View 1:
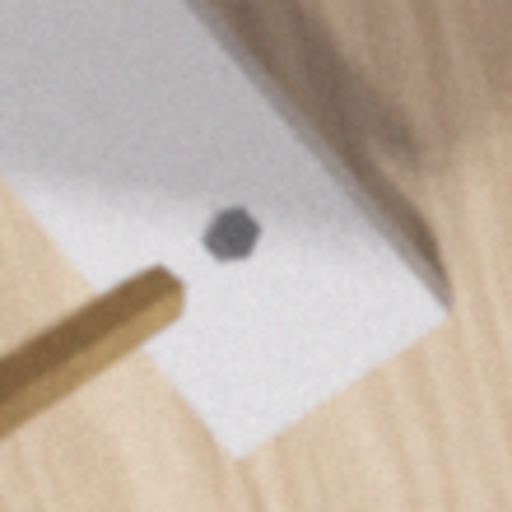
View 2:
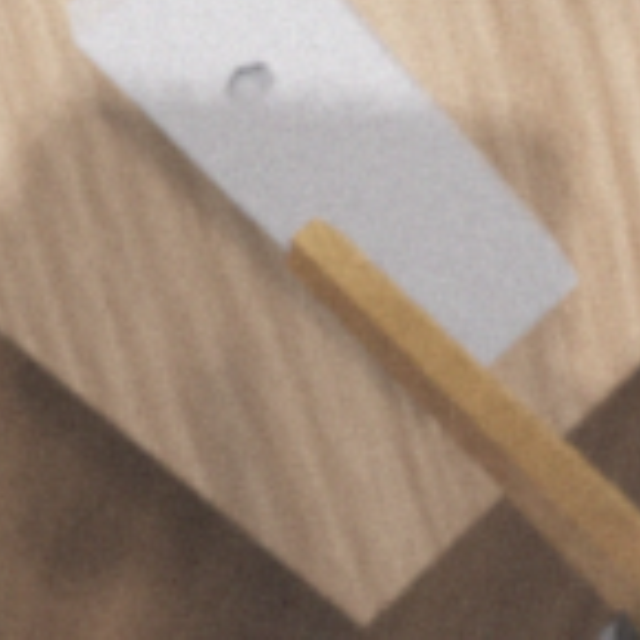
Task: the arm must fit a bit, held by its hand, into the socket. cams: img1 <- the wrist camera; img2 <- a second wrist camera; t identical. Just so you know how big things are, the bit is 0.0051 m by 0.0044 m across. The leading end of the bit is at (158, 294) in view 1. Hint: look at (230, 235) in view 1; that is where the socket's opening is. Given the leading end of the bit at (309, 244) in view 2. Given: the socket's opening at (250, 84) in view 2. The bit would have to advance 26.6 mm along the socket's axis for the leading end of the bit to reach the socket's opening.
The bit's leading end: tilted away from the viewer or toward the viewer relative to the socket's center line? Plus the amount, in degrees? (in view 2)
1° away
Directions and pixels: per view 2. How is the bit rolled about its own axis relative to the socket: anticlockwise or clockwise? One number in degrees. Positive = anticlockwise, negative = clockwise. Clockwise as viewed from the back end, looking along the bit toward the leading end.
14
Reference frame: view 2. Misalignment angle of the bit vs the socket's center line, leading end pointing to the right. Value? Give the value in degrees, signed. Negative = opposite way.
-15
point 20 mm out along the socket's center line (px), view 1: (179, 277)
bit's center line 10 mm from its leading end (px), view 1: (90, 337)
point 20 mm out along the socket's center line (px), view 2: (293, 199)
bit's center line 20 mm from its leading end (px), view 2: (430, 364)
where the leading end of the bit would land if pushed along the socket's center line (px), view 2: (250, 84)
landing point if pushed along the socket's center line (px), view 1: (230, 235)
